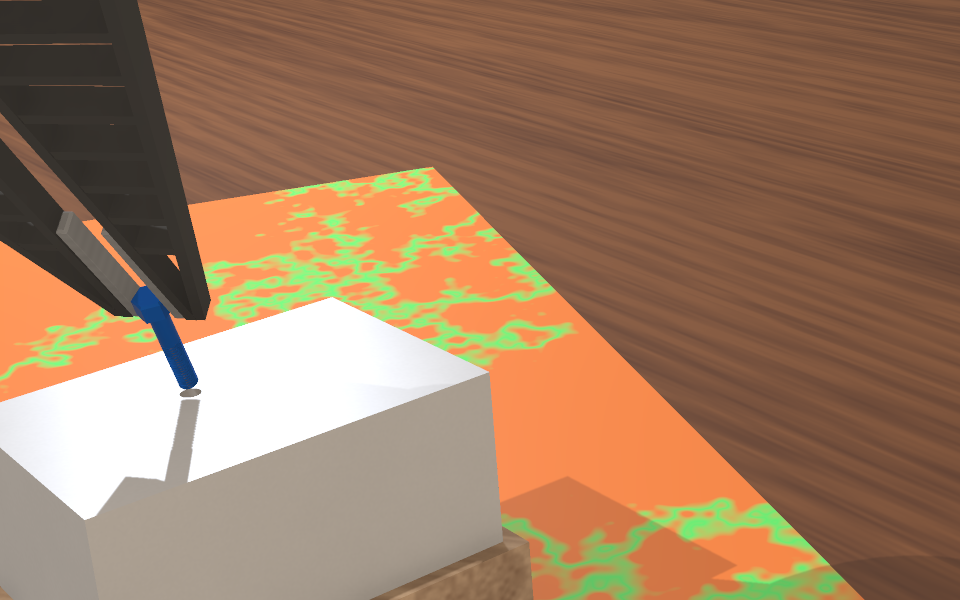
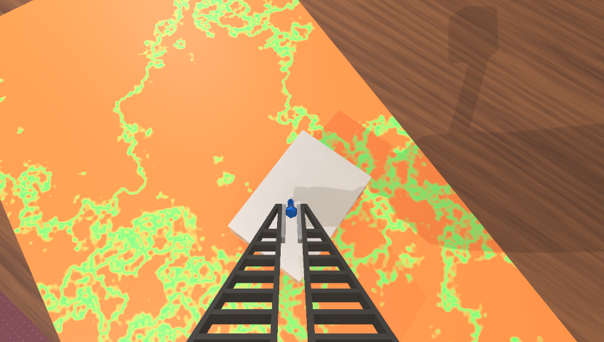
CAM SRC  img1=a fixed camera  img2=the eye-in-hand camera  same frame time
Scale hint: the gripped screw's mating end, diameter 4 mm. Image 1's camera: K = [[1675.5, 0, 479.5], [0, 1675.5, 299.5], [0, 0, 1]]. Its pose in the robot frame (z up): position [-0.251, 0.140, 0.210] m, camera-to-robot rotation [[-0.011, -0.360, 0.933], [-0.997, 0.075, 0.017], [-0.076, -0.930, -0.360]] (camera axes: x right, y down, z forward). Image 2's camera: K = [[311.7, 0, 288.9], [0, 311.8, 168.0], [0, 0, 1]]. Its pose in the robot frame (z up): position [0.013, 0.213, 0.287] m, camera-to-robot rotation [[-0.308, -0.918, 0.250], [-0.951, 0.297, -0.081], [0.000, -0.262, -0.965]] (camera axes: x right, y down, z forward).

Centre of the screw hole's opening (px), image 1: [190, 393]
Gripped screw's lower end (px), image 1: [188, 382]
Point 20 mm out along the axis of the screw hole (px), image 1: [175, 296]
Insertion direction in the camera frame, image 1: [0.08, 0.93, 0.36]
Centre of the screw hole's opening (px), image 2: [290, 202]
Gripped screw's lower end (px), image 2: [290, 201]
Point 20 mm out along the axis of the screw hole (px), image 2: [290, 196]
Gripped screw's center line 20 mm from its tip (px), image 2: [291, 210]
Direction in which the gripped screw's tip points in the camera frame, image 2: [-0.01, -0.16, 0.99]
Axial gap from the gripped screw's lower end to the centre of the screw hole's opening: 2.3 mm
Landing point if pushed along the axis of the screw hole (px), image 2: [290, 202]
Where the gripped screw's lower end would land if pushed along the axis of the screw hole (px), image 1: [190, 393]

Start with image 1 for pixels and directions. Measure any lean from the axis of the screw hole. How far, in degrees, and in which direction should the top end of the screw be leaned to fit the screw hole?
11° to the right

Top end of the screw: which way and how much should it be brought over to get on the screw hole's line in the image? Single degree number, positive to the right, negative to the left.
11°

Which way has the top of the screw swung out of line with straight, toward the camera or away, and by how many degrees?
Toward the camera, 22°

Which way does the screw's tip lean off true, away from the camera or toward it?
Away
